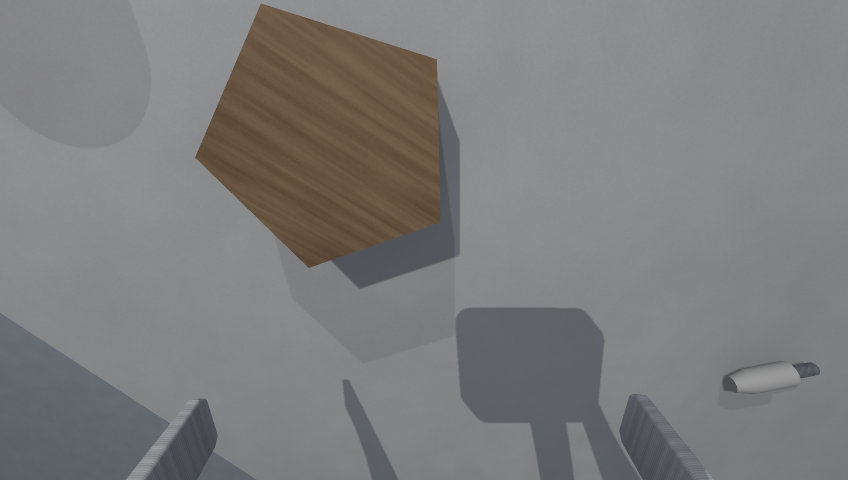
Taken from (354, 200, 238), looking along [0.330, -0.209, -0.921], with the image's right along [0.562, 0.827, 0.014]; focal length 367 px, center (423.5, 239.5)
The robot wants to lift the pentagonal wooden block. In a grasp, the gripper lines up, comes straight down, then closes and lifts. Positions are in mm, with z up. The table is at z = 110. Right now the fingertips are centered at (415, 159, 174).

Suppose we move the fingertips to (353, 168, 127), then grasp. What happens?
It's held firmly, and lifts cleanly.

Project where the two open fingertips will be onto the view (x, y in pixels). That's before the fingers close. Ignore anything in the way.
(158, 144) and (493, 144)

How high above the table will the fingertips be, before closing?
17 mm

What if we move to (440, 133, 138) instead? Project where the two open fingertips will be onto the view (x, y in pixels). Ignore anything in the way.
(263, 407) and (534, 404)

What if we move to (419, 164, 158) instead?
(266, 370) and (618, 367)

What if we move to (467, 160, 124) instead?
(374, 391) and (614, 389)
